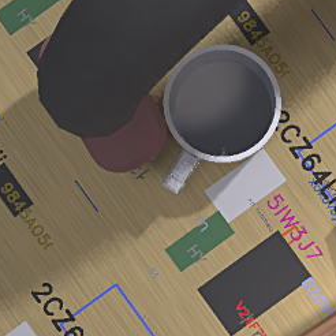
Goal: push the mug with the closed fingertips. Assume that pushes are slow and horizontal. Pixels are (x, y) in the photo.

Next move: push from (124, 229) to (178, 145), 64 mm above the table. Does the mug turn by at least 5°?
No.
